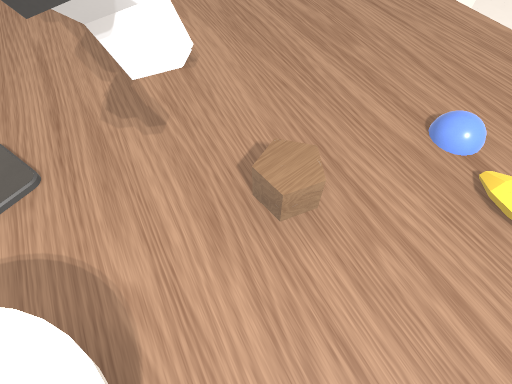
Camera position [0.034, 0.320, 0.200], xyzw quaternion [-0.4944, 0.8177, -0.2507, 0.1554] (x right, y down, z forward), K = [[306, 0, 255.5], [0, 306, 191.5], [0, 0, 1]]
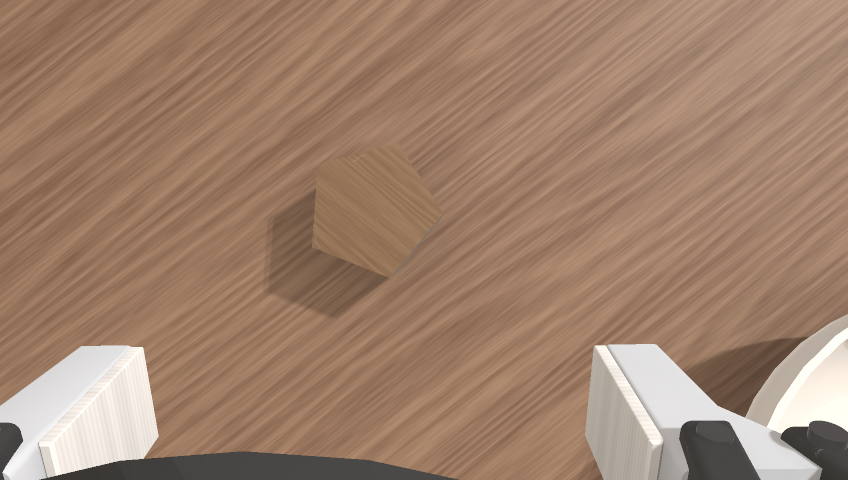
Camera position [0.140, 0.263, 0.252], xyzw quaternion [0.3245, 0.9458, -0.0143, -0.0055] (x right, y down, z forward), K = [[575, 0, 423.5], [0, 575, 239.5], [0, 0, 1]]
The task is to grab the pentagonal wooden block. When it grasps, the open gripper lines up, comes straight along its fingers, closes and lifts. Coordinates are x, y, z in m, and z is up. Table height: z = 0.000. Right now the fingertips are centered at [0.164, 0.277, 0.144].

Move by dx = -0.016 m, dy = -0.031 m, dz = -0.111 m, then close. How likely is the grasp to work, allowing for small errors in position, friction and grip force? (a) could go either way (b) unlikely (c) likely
a

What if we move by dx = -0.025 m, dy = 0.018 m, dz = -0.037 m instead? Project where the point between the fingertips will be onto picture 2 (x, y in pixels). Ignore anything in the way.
[504, 352]

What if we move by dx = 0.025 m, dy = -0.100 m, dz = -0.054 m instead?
[104, 120]

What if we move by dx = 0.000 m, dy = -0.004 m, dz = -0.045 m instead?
[376, 340]

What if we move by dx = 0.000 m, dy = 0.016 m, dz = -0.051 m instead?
[423, 394]

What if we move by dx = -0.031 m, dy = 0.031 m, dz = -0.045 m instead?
[548, 371]
